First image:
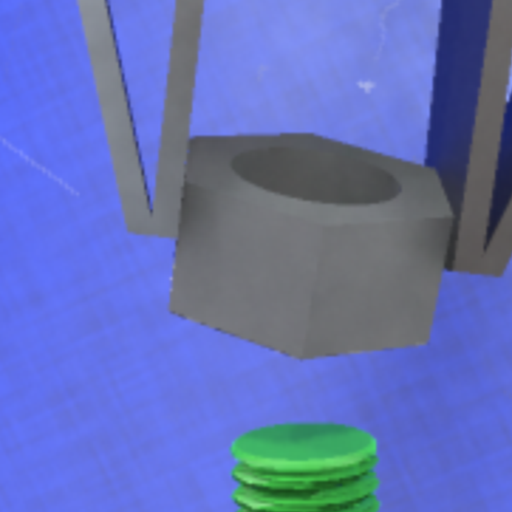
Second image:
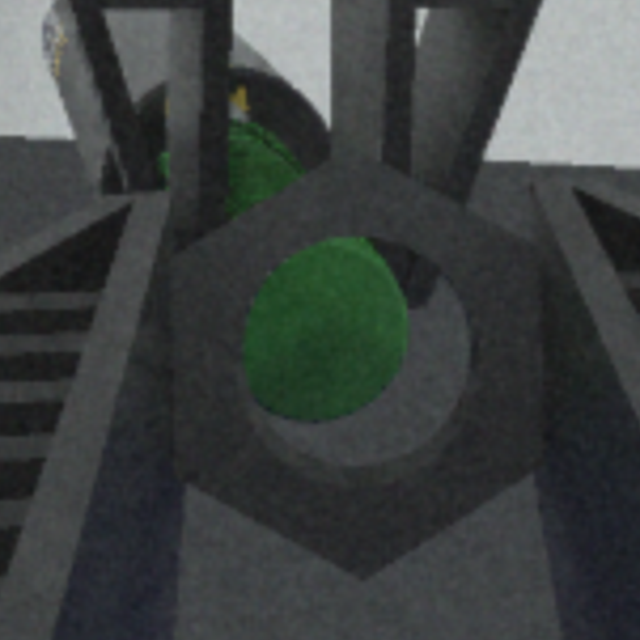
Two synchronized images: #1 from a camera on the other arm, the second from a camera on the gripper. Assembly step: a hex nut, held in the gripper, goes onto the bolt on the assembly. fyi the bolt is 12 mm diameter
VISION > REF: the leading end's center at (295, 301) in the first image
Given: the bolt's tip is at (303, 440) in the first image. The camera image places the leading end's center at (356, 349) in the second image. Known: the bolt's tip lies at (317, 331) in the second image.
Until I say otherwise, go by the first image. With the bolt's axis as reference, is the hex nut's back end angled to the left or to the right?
right
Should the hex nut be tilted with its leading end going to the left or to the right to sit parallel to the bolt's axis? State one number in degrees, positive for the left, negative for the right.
-10
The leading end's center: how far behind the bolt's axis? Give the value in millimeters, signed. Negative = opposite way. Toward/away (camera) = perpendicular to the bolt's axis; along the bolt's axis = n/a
-2
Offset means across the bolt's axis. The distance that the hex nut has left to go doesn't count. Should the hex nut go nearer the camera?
No
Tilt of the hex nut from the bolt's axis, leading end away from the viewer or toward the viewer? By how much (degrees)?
away, 11 degrees
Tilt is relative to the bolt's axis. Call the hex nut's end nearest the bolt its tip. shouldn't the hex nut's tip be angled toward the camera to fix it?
yes
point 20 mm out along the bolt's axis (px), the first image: (296, 188)
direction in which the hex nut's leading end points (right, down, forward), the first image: [-0.14, 0.91, 0.39]
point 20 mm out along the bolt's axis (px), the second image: (378, 425)
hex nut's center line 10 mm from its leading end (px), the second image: (357, 360)
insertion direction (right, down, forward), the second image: [-0.19, -0.05, 0.98]
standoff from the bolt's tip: 12 mm
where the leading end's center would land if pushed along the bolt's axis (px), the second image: (323, 301)
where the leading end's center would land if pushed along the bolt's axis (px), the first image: (300, 447)
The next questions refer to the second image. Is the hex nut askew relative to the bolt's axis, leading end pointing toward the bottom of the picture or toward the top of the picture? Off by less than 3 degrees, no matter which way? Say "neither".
down
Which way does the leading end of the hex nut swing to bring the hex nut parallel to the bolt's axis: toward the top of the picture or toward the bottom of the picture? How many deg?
up, 12 degrees
